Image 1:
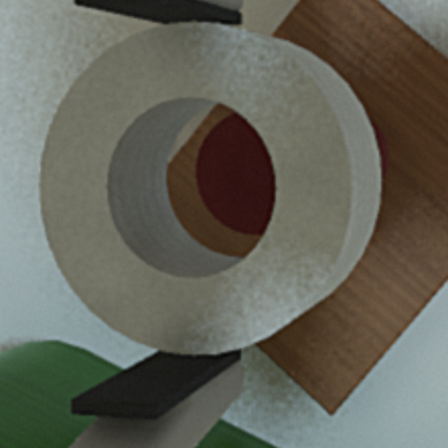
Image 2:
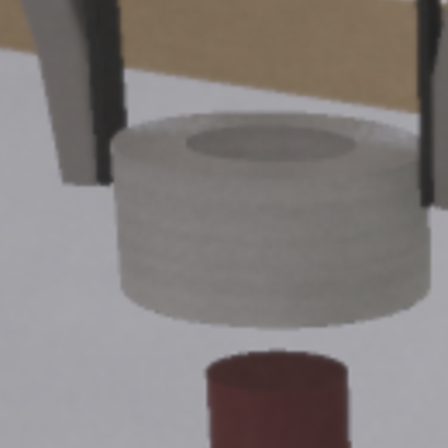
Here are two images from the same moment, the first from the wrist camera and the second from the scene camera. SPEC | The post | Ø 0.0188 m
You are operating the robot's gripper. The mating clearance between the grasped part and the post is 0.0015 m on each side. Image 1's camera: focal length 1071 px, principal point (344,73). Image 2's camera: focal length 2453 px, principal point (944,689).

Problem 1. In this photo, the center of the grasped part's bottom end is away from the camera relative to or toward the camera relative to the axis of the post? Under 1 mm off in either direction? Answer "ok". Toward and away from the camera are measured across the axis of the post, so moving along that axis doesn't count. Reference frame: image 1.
toward
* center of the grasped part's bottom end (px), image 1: (239,178)
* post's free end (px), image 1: (254,171)
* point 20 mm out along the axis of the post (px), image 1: (209,179)
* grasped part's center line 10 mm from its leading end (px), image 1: (215,182)
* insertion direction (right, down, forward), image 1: [0.22, 0.04, 0.98]
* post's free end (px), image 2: (277,370)
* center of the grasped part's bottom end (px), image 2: (278,286)
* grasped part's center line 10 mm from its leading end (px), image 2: (274,213)
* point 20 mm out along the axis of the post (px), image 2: (270,225)
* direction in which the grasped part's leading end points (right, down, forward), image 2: [-0.07, 0.91, 0.41]
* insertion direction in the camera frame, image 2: [-0.07, 0.91, 0.41]
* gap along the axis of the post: 1.14 cm
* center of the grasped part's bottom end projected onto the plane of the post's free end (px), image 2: (281,367)
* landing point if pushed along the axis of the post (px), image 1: (263,173)
